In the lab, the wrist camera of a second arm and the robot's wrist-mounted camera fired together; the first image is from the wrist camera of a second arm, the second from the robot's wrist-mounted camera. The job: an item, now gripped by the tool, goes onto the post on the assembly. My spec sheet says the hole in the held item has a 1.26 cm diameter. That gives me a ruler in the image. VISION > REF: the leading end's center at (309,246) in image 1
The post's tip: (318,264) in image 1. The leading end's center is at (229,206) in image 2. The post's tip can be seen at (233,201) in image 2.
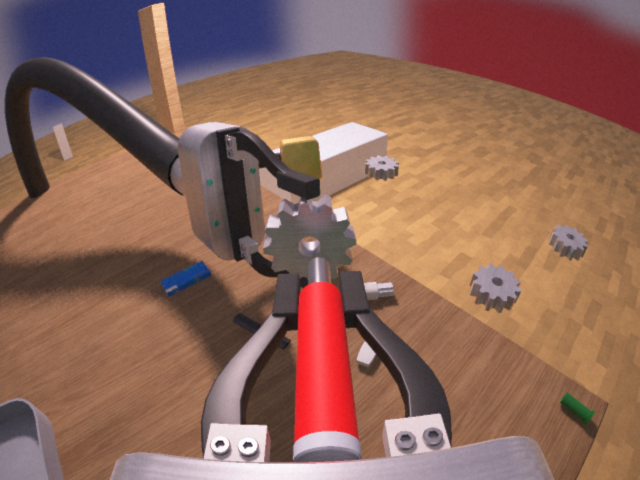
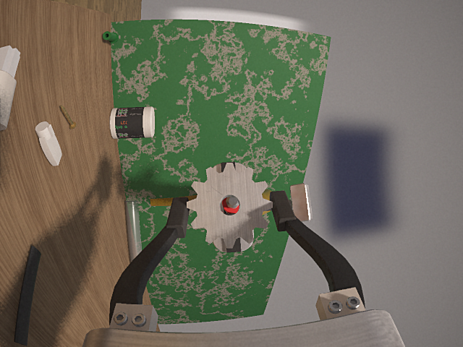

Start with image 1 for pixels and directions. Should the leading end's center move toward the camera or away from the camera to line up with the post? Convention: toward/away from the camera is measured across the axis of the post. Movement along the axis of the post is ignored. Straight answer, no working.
Toward

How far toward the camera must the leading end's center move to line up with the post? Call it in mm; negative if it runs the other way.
2.9
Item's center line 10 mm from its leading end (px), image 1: (309,238)
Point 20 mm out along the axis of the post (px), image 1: (318,245)
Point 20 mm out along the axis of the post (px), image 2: (233,199)
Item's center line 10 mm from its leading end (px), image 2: (229,205)
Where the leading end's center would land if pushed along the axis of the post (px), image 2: (229,207)
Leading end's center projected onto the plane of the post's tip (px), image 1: (309,269)
